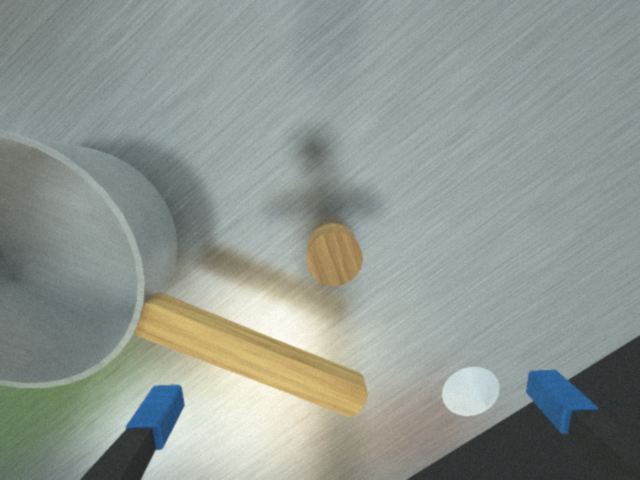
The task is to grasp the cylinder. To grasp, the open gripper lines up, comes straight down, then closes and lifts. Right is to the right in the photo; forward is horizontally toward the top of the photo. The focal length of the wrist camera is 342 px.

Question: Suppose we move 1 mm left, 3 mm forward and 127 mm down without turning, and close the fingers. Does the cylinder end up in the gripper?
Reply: Yes.
